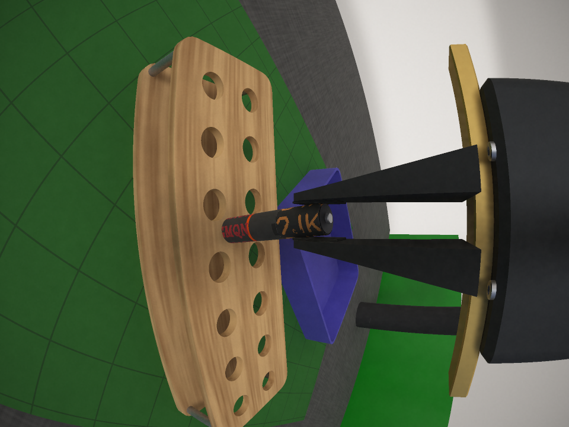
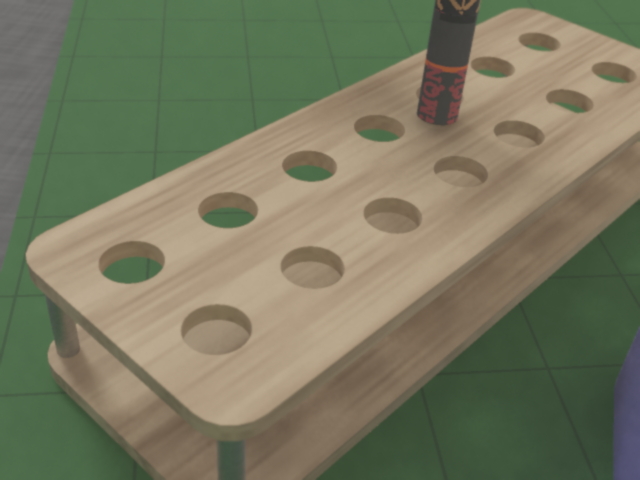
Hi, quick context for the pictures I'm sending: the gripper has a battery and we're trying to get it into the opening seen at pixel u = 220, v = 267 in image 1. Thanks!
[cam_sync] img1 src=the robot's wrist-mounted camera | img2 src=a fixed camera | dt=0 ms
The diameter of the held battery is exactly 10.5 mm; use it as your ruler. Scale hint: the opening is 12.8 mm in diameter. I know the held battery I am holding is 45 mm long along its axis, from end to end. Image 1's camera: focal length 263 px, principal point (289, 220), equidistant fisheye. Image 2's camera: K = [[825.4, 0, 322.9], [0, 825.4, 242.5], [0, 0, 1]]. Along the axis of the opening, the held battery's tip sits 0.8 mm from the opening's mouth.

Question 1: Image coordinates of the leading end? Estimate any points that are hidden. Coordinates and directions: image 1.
(230, 230)

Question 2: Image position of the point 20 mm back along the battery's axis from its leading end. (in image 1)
(267, 225)

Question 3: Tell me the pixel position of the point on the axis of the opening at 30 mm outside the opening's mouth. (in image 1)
(283, 276)

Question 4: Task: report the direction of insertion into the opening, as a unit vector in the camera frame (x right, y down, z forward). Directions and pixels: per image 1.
[-0.87, 0.00, 0.50]

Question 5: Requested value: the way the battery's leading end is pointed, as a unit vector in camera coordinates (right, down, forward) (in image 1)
[-0.82, 0.11, 0.56]

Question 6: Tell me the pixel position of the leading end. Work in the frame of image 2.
(436, 117)

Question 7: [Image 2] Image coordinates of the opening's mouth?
(379, 128)

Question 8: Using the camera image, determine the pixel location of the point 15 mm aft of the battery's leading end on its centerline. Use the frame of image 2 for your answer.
(446, 60)

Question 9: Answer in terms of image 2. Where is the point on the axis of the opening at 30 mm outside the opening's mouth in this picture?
(393, 14)

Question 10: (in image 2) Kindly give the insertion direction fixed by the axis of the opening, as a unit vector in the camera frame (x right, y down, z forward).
[-0.06, 0.77, 0.64]

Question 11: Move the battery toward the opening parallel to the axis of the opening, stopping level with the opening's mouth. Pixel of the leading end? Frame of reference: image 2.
(436, 120)

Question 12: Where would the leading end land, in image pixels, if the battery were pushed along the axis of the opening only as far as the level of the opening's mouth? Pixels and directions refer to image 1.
(229, 230)

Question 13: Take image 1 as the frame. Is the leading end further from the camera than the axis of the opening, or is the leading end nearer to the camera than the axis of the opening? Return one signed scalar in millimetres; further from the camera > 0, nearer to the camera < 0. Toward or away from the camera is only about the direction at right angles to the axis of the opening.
3

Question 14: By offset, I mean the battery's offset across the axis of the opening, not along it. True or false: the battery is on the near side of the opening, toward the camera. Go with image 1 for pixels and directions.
False

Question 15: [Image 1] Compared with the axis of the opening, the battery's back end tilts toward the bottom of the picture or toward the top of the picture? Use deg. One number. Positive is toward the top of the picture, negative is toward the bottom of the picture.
5

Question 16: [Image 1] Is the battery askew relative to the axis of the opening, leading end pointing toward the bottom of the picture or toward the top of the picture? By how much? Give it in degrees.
5 degrees down

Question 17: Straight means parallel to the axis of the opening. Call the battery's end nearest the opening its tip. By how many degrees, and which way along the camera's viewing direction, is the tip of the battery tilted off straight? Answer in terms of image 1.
5° away from the camera

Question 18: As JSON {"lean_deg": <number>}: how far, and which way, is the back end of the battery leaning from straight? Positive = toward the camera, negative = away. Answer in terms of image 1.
{"lean_deg": 5}

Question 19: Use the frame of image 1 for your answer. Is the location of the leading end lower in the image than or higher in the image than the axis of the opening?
higher

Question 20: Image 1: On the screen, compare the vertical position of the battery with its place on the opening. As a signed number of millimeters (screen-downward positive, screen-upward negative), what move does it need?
+15 mm

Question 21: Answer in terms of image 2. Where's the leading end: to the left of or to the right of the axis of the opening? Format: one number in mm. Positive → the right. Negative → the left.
14

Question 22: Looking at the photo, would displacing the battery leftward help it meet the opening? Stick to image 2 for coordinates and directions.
Yes

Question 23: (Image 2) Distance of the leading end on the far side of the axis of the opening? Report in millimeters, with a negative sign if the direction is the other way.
8

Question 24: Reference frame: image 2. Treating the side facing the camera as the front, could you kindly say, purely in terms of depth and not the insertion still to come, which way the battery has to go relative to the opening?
Toward the front
